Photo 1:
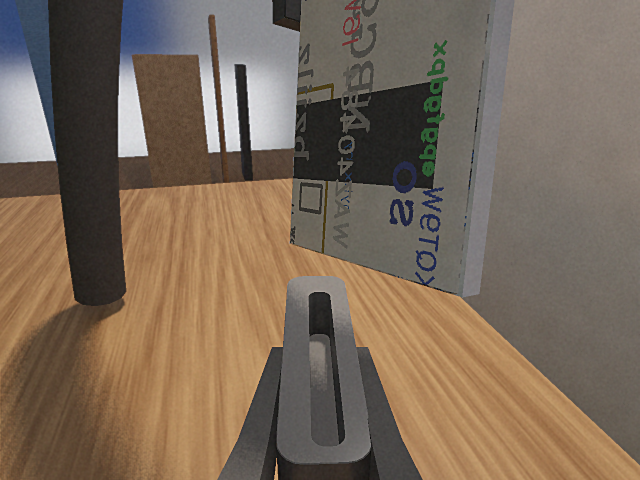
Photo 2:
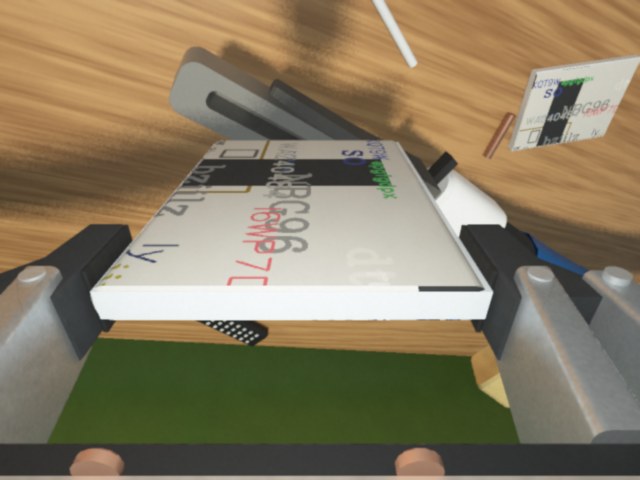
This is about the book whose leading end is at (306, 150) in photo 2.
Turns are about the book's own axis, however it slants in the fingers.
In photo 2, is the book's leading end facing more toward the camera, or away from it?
Away

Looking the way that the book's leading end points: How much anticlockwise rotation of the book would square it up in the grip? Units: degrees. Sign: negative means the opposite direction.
0
